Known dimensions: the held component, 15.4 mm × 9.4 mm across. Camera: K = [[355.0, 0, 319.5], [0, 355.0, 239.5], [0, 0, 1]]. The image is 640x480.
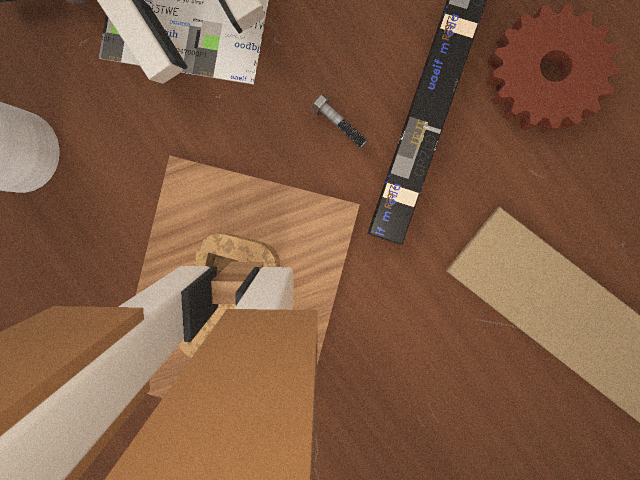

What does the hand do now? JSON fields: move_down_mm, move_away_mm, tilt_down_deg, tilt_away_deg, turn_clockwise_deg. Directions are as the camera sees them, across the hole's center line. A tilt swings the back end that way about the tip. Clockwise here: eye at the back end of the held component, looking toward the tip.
{"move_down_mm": -6.6, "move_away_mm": 12.4, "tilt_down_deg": -10, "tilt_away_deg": -1, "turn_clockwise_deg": 14}
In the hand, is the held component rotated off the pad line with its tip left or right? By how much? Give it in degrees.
0 degrees
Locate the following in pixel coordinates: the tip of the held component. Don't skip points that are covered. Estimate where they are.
(247, 271)
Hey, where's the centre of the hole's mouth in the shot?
(221, 266)
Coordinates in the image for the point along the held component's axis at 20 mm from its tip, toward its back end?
(237, 283)
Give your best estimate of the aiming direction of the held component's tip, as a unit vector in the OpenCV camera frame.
[0.01, -0.19, 0.98]
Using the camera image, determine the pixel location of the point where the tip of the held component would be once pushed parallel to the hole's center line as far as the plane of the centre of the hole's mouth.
(248, 270)
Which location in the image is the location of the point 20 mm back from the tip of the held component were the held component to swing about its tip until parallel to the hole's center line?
(235, 276)
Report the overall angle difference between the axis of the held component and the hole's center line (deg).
10
